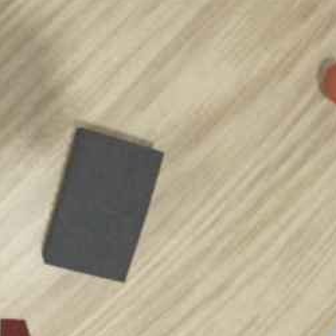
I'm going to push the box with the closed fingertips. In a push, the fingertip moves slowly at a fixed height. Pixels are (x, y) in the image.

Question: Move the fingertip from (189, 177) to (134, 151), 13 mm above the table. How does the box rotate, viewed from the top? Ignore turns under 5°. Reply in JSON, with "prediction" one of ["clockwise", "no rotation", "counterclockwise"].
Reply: {"prediction": "counterclockwise"}

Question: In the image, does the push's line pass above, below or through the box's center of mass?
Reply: Above it

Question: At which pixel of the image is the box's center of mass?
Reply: (101, 205)

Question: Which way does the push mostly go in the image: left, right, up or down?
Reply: left
